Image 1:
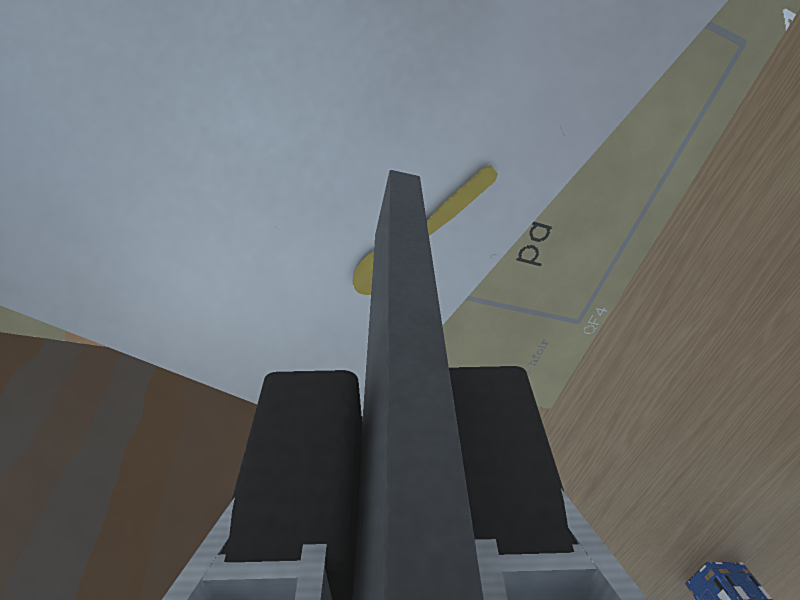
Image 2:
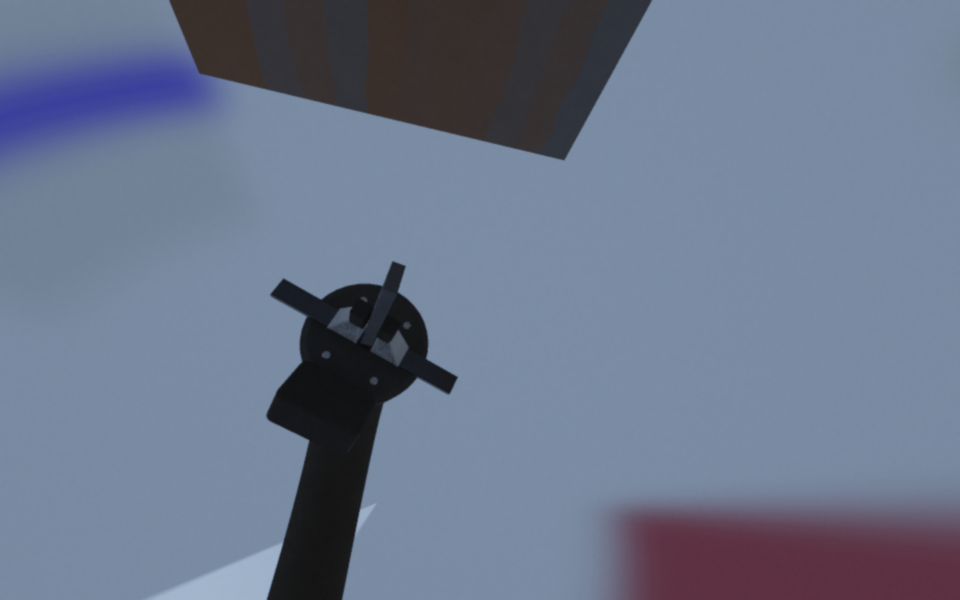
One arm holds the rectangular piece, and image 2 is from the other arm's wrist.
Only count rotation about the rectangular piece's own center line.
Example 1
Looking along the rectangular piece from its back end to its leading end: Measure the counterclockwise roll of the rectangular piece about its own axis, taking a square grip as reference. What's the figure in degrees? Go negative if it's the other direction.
-14
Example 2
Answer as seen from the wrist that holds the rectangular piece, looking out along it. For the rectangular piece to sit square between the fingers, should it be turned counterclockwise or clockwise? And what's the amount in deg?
14 deg counterclockwise
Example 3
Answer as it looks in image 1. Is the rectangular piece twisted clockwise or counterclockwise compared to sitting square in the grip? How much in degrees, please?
14 deg clockwise
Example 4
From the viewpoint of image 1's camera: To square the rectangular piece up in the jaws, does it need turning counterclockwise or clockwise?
counterclockwise
